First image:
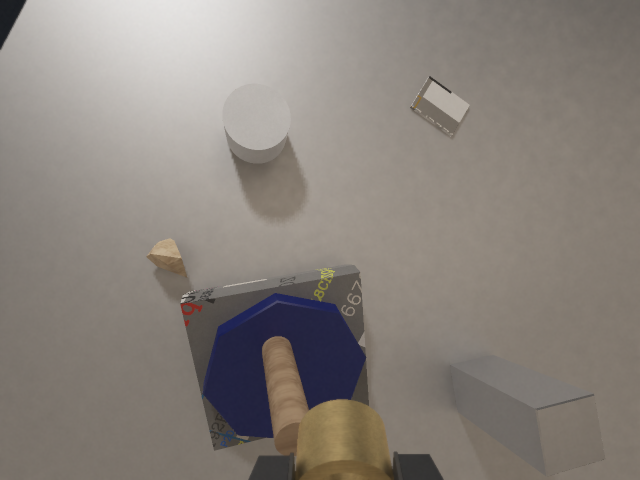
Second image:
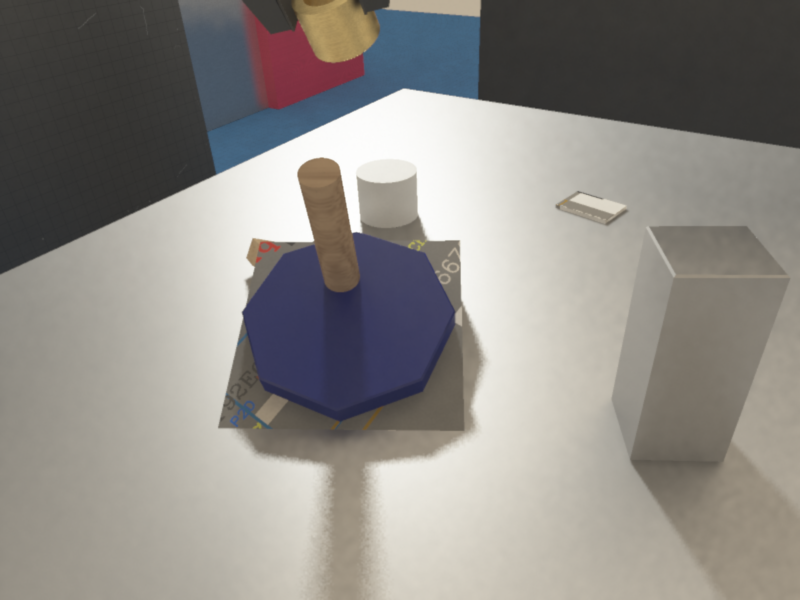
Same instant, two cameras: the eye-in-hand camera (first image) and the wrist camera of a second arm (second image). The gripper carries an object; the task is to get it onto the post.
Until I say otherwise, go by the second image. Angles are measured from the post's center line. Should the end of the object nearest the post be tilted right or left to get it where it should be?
left
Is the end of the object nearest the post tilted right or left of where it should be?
right
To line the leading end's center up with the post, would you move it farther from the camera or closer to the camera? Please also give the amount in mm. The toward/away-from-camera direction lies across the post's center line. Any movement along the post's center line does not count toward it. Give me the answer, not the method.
Closer, 25 mm
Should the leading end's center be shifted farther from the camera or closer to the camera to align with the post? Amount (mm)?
Closer, 25 mm
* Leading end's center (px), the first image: [341, 432]
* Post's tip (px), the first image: [295, 439]
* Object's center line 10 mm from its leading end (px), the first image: [343, 468]
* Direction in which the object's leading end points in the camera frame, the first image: [0.01, -0.37, 0.93]
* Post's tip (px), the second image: [318, 172]
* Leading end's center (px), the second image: [346, 39]
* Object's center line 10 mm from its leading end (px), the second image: [334, 10]
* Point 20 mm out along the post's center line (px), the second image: [307, 122]
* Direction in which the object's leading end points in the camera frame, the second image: [0.29, 0.52, 0.80]
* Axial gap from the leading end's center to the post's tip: 30 mm
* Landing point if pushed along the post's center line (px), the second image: [357, 116]
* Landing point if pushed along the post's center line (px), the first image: [317, 364]
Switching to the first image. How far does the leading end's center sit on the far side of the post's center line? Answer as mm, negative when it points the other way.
-27
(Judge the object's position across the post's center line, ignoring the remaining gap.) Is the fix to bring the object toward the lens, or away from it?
Away from the lens, 27 mm.
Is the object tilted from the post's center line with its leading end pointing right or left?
Right
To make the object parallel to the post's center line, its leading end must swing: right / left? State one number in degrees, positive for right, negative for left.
-14
